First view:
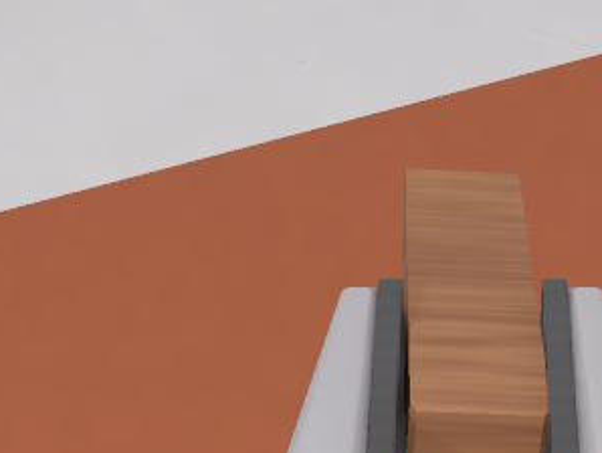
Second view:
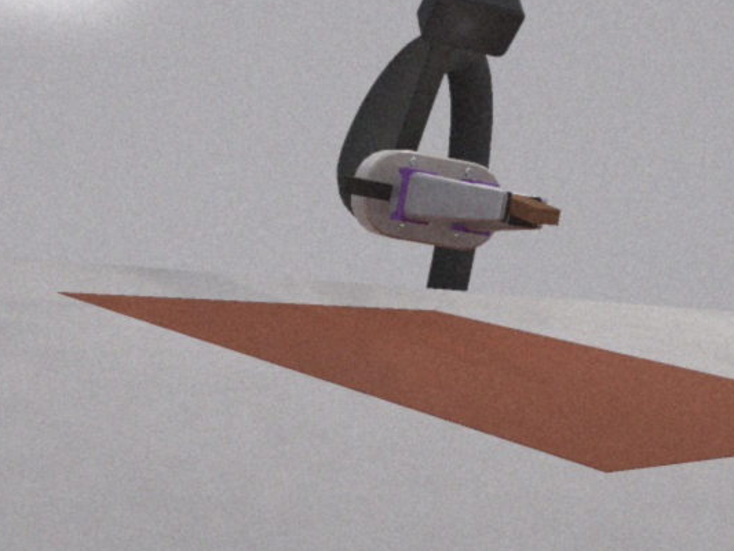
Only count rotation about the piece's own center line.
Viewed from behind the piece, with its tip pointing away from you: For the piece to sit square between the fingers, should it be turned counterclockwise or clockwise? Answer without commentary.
counterclockwise
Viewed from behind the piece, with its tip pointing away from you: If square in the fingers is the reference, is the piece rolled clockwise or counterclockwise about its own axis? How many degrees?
5° clockwise
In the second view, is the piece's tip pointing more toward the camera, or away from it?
toward
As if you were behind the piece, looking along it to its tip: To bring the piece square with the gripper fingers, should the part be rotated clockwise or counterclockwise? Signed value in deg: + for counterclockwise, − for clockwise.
5
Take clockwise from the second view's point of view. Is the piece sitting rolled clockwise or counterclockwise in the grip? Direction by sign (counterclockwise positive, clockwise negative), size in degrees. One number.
5
